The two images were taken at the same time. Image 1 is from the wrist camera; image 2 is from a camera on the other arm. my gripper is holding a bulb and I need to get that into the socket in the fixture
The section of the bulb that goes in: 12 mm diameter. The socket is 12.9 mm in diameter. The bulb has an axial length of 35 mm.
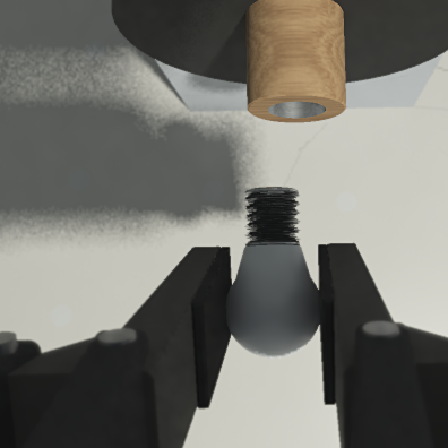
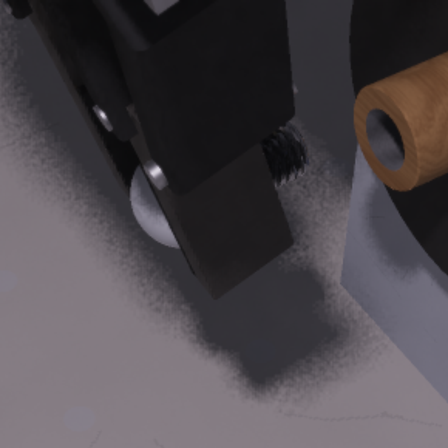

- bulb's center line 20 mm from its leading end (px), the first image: (273, 285)
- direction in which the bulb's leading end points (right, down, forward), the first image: [-0.03, -0.99, 0.13]
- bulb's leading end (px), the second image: (292, 147)
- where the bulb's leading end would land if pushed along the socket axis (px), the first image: (270, 107)
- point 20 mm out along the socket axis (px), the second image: (301, 176)
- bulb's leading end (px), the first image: (271, 190)
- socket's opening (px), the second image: (384, 139)
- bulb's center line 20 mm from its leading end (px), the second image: (205, 185)
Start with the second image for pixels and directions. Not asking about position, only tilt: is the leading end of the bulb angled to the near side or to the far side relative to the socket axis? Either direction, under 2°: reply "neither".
neither
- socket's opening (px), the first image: (296, 110)
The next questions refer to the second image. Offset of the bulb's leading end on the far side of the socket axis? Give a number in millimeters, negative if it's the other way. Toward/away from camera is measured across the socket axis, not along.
1.9
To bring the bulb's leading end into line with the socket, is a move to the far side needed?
no
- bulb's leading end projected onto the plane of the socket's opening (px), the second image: (369, 114)
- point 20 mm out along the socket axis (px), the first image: (298, 199)
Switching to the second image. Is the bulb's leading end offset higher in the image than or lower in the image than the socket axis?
higher
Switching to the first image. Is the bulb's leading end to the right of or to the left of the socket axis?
left
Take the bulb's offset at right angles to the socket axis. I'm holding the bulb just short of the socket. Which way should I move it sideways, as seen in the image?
Right.
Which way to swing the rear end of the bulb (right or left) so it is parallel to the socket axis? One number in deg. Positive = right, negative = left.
0
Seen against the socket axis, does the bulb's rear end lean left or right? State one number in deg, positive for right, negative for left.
0
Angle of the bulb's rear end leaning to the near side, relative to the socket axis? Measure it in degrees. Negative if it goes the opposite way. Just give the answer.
0
